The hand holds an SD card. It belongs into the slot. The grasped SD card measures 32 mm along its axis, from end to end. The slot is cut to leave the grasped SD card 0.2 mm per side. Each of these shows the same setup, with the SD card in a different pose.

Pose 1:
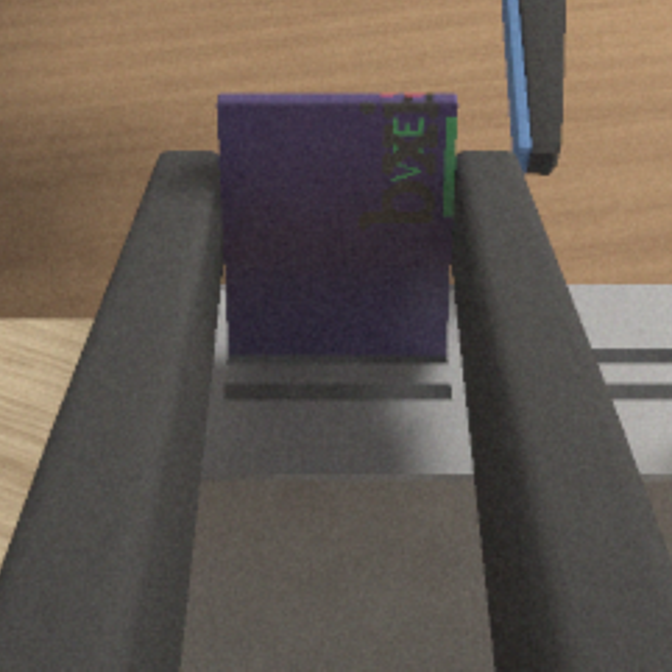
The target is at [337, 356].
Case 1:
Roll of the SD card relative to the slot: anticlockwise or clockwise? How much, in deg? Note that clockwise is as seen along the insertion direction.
0 deg
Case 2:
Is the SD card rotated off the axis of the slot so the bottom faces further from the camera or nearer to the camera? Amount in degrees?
0 deg
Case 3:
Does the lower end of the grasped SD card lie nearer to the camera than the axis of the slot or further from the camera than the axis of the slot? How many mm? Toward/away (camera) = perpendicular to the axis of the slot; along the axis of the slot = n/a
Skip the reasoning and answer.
0 mm
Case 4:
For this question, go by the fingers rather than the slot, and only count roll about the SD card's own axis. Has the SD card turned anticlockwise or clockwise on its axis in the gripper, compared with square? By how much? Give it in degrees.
0 deg
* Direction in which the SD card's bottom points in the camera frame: [0.00, 0.90, 0.43]
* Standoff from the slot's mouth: 1 mm

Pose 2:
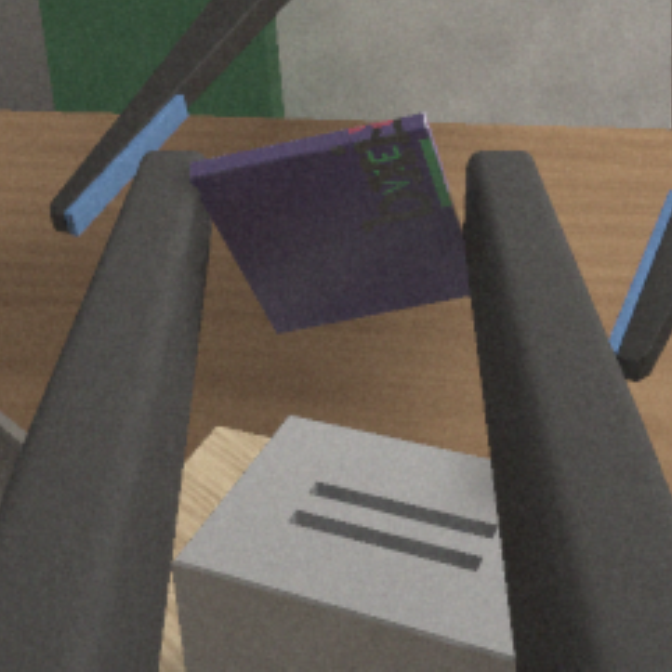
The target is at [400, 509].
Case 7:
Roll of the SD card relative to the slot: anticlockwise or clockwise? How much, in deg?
25 deg anticlockwise
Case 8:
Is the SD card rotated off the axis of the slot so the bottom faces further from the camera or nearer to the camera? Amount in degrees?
29 deg further
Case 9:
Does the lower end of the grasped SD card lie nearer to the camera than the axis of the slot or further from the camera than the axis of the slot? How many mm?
2 mm nearer
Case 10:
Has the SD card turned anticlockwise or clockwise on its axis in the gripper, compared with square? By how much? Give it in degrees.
5 deg anticlockwise
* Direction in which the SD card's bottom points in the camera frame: [0.24, 0.66, 0.71]
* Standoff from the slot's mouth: 29 mm

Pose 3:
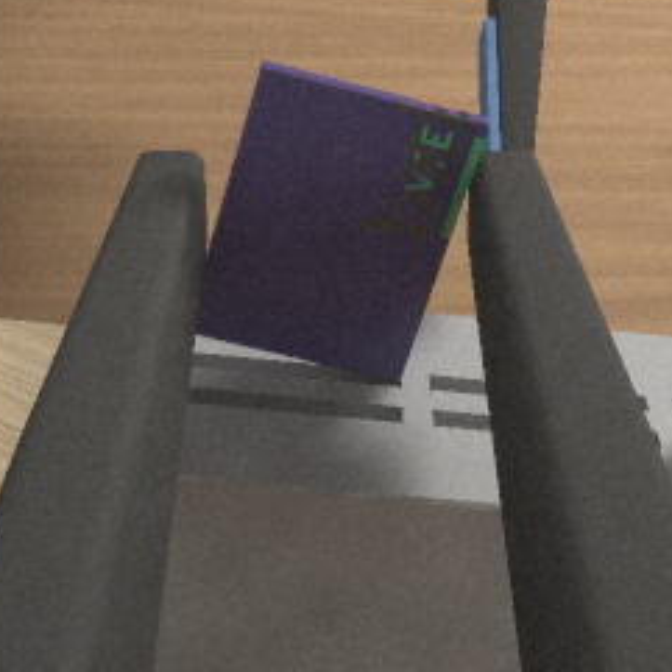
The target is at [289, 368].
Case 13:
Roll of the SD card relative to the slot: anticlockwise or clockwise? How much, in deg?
0 deg
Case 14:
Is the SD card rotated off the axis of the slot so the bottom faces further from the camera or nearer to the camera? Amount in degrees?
4 deg nearer
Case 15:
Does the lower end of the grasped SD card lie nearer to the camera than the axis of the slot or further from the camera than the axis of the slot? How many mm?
0 mm
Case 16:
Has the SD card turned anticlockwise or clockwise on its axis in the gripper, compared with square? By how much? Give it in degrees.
1 deg anticlockwise
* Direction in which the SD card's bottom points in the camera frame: [-0.27, 0.91, 0.31]
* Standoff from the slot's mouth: 2 mm

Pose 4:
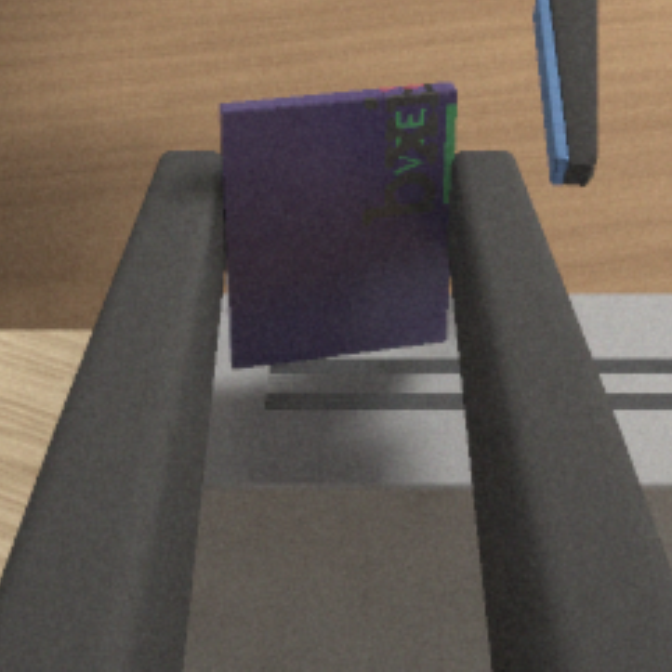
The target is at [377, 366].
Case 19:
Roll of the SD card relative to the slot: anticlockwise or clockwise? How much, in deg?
11 deg anticlockwise
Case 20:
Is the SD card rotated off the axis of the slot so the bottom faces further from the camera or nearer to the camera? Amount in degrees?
0 deg
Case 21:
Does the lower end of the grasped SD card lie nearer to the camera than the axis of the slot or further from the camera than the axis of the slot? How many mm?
0 mm
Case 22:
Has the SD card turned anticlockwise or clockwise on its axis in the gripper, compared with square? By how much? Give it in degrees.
11 deg anticlockwise
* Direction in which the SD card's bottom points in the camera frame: [0.00, 0.91, 0.42]
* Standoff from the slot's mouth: 2 mm

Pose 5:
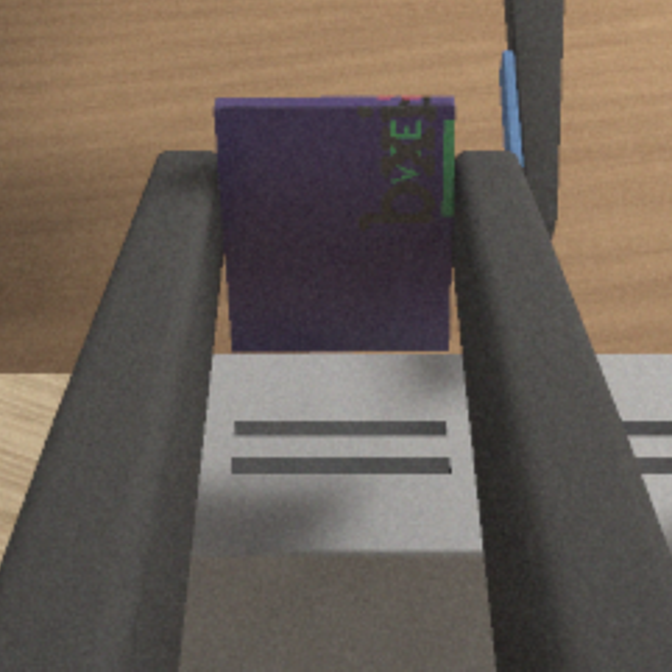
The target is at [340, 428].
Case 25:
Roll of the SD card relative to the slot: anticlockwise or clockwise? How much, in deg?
1 deg clockwise
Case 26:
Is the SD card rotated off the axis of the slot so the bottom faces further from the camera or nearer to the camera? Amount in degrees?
2 deg further
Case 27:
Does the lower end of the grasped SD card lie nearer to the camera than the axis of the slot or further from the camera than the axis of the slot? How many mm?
0 mm
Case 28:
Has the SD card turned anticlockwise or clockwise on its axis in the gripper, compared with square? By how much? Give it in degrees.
1 deg clockwise
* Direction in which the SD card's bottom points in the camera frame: [0.02, 0.89, 0.46]
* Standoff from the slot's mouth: 12 mm

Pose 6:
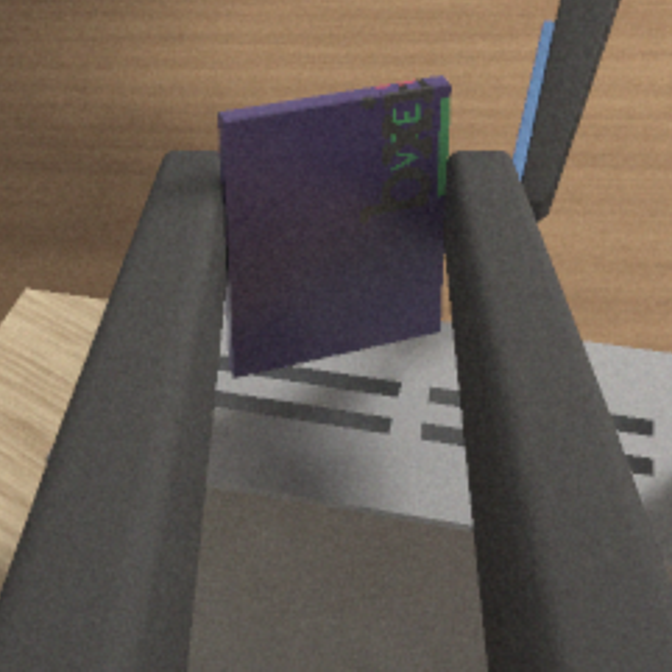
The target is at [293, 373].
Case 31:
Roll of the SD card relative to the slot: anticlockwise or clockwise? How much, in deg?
31 deg anticlockwise
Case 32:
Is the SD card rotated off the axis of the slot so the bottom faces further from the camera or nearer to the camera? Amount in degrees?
0 deg
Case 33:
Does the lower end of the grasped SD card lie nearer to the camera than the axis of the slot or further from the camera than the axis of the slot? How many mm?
2 mm nearer
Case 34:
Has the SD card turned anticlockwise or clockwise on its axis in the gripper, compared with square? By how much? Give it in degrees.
19 deg anticlockwise
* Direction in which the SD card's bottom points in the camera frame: [0.00, 0.91, 0.43]
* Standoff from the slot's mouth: 5 mm

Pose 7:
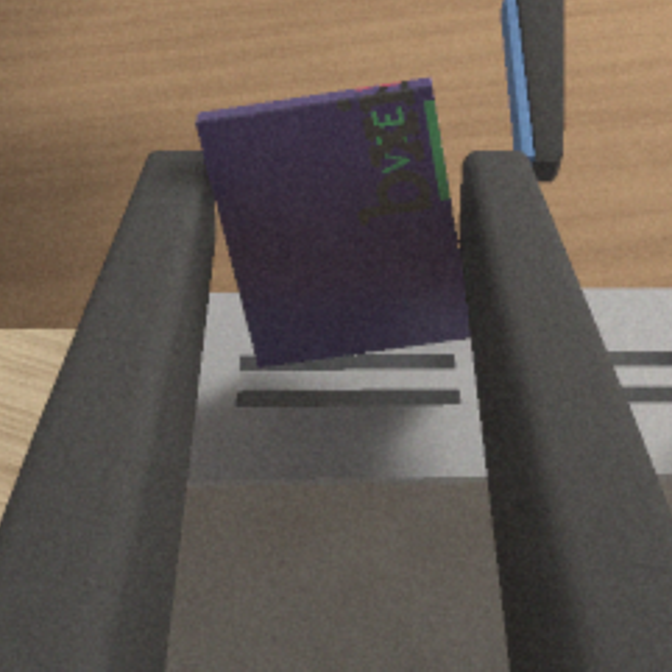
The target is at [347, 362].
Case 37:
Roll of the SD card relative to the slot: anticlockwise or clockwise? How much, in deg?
1 deg clockwise
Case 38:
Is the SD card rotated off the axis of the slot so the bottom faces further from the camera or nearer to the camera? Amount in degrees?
0 deg
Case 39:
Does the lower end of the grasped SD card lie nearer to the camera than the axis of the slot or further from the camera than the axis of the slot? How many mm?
2 mm nearer
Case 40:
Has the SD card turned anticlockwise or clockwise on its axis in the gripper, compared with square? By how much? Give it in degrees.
0 deg
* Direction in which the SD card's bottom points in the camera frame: [0.17, 0.89, 0.42]
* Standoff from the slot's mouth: 4 mm

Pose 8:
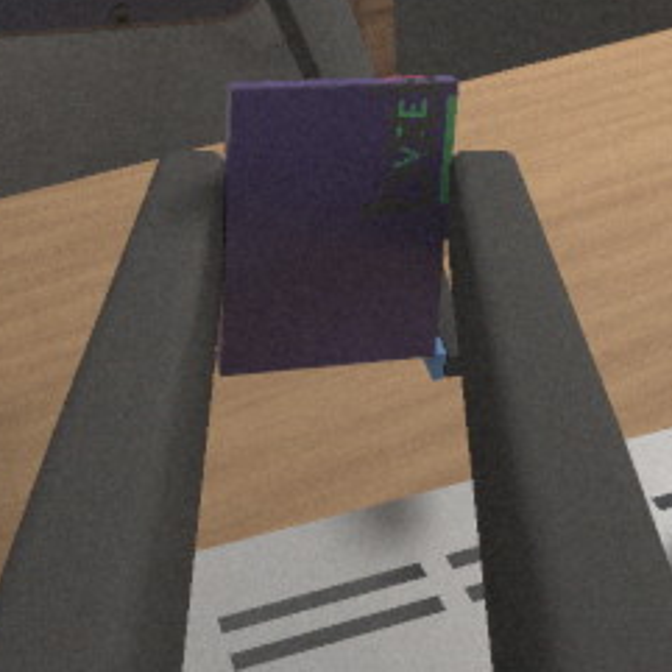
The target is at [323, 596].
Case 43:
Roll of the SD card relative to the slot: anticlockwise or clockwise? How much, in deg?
2 deg clockwise
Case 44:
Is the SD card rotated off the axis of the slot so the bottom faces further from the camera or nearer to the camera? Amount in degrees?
2 deg nearer
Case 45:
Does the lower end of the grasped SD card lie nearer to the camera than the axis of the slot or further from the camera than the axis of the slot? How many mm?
1 mm further
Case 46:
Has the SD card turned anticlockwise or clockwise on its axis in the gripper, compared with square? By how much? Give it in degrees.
16 deg anticlockwise
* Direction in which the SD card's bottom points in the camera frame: [-0.06, 0.96, 0.26]
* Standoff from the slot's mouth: 30 mm
